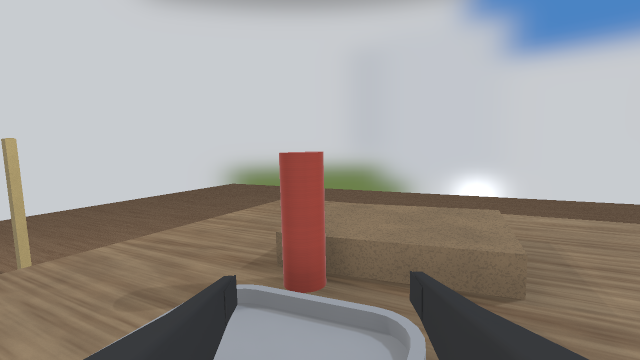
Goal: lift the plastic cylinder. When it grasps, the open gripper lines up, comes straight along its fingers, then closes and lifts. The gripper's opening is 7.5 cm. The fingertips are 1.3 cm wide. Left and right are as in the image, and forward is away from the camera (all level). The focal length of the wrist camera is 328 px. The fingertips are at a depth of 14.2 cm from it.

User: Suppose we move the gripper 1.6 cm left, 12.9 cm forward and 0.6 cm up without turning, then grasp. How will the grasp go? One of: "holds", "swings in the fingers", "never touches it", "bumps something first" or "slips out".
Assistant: holds
